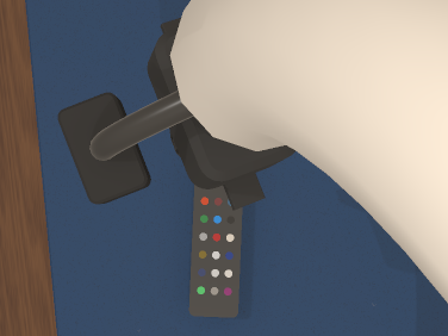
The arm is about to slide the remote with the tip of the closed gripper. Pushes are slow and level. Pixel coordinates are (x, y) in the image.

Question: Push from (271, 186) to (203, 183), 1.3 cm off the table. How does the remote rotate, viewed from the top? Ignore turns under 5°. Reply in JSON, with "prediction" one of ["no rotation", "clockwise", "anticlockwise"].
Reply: {"prediction": "anticlockwise"}
